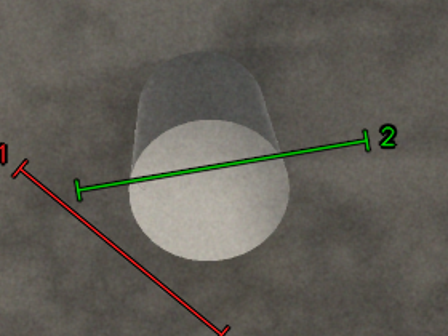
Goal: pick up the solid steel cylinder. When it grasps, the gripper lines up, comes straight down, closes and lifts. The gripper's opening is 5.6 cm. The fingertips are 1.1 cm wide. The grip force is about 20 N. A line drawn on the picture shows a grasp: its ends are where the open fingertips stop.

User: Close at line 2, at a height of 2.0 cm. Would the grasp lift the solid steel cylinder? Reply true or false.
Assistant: true
